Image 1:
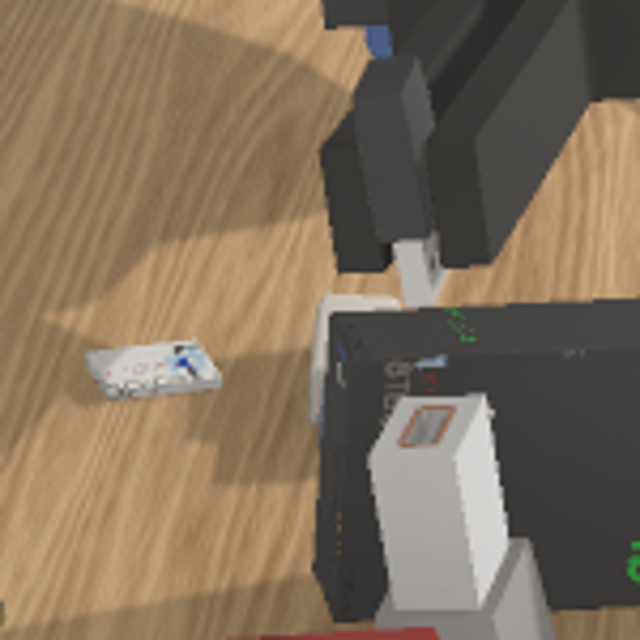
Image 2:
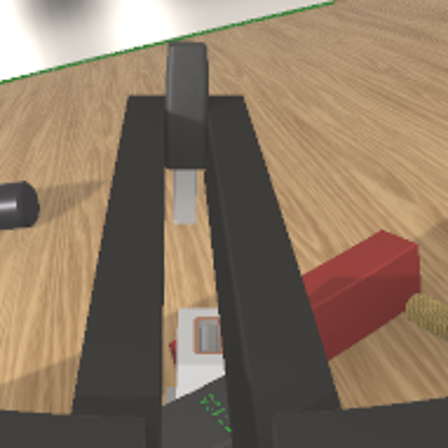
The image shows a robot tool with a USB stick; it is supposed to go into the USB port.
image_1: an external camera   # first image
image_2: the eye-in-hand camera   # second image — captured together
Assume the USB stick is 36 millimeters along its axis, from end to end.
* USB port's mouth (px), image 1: (427, 426)
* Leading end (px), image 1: (427, 287)
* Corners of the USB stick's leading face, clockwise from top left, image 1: (421, 269), (449, 267), (434, 306), (405, 308)
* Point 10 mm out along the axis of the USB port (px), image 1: (417, 369)
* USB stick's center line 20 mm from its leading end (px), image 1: (404, 172)
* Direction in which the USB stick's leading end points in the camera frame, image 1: [0.26, 0.86, 0.44]
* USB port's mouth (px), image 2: (208, 335)
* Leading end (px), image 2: (184, 214)
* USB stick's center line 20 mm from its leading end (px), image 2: (185, 123)
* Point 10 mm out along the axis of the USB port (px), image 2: (210, 298)
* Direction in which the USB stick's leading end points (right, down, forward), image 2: [-0.01, 0.99, 0.14]
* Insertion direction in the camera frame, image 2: [-0.01, 0.97, 0.23]
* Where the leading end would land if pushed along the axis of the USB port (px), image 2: (182, 318)
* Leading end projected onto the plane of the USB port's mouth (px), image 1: (454, 444)
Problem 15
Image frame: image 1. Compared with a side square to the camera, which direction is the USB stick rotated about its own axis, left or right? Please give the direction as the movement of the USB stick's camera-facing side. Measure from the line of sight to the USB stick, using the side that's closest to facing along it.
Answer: Left
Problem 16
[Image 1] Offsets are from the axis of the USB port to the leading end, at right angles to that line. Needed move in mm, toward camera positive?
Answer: -8 mm
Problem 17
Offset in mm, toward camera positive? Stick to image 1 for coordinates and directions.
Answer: 8 mm
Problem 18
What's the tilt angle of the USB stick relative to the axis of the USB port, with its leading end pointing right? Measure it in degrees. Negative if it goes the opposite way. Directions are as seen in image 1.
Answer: 2
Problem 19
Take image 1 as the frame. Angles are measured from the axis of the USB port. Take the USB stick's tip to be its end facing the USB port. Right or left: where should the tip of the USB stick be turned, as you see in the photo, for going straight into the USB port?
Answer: left
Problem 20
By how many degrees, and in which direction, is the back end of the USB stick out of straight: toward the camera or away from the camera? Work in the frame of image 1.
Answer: 5°, toward the camera
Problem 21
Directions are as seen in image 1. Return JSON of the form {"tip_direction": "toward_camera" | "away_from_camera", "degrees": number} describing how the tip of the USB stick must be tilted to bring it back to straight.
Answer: {"tip_direction": "toward_camera", "degrees": 5}
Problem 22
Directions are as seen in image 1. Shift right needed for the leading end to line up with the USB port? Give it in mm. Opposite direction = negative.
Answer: -4
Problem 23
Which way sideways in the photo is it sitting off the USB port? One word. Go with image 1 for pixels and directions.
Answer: right
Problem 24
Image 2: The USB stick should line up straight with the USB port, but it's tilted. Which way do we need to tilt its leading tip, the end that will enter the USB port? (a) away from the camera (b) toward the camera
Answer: a
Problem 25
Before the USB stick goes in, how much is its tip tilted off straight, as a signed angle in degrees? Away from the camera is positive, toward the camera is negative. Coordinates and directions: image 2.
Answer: -5°
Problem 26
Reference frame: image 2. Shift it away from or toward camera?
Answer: Toward
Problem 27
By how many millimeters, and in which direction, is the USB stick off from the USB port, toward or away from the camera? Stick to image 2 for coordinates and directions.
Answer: 6 mm away from the camera
